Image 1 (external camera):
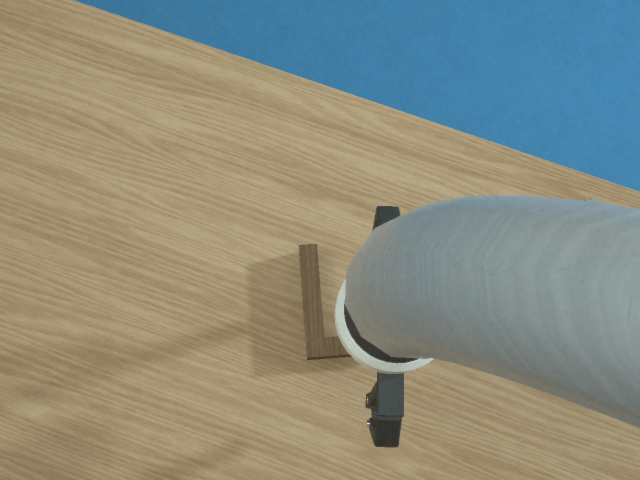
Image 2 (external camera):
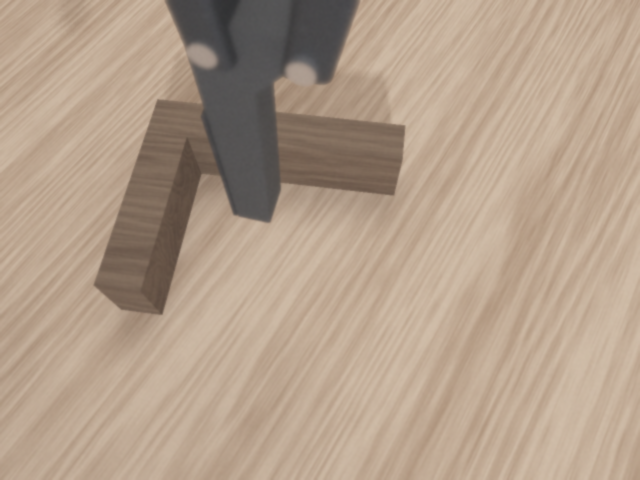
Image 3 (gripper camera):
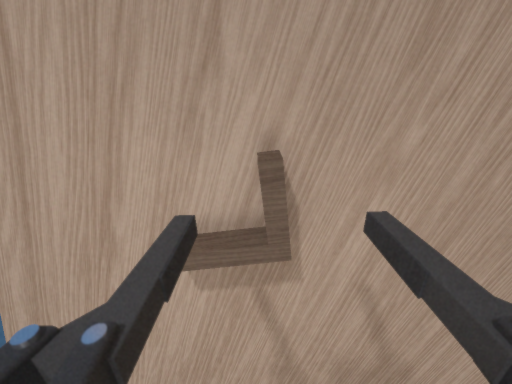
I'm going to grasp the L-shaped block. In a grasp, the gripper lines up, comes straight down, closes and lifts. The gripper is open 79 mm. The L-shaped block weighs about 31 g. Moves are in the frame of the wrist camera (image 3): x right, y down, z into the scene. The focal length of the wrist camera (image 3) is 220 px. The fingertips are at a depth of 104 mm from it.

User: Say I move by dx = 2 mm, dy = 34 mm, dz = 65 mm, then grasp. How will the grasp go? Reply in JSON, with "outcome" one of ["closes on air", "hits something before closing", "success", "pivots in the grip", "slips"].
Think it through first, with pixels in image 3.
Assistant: Open fingertips: (221, 256) and (324, 255)
Their height above the table: 8 mm
Way in: a finger hits the L-shaped block at (217, 267).
Answer: {"outcome": "hits something before closing"}

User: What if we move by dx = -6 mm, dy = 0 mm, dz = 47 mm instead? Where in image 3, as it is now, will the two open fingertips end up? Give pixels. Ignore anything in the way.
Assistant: (206, 214) and (322, 212)

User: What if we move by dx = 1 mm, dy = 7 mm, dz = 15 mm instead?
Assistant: (205, 233) and (352, 230)
